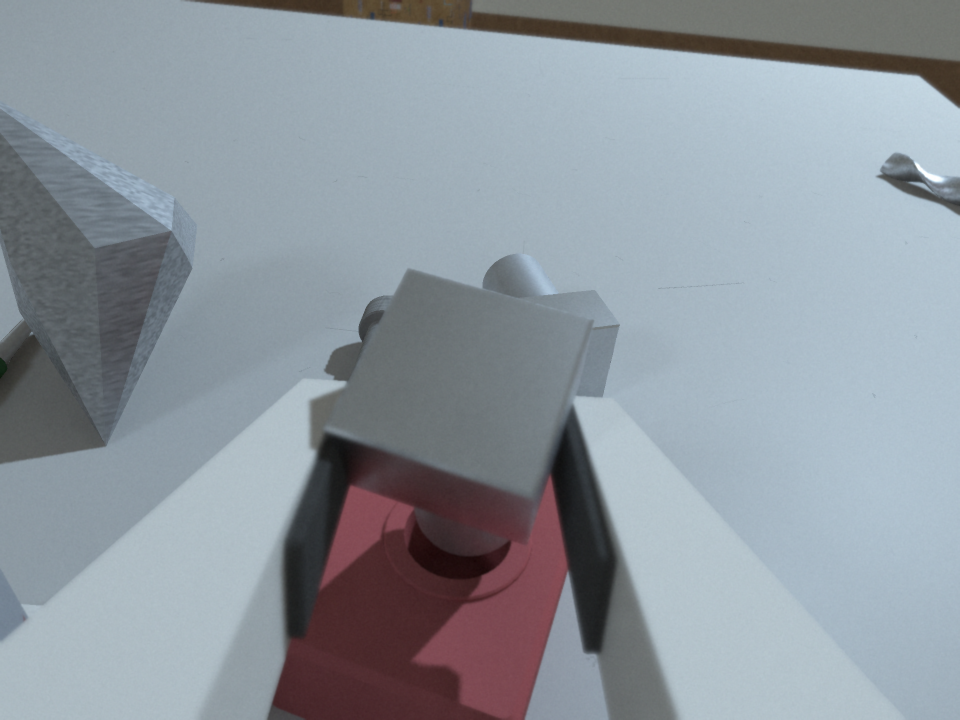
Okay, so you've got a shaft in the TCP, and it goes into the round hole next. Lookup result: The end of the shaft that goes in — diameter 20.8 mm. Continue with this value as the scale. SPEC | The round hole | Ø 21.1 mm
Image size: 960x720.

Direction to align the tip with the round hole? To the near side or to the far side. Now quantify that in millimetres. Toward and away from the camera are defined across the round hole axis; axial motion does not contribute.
near side, 0.1 mm

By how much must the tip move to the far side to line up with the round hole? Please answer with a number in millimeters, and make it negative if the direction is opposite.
-0.1

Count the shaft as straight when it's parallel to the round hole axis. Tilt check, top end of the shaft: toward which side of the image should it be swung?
Right

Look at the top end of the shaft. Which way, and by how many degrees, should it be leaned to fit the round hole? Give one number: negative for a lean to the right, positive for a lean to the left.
-3°

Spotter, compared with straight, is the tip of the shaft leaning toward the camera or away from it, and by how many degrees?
Away from the camera, 19°

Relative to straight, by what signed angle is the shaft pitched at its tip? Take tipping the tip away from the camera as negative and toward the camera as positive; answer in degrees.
-19°

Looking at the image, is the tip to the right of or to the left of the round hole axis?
right

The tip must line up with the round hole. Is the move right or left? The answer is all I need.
left
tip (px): (469, 501)
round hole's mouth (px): (458, 533)
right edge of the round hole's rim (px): (511, 537)
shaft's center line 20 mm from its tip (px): (467, 456)
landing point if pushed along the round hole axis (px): (466, 533)
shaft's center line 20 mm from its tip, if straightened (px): (477, 423)
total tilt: 19°
